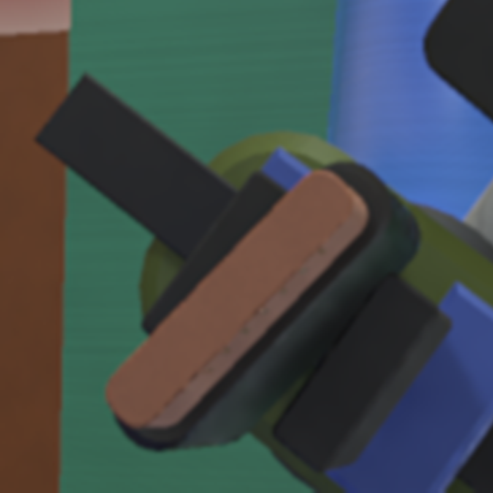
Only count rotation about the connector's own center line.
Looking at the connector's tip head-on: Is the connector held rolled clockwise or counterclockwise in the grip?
clockwise
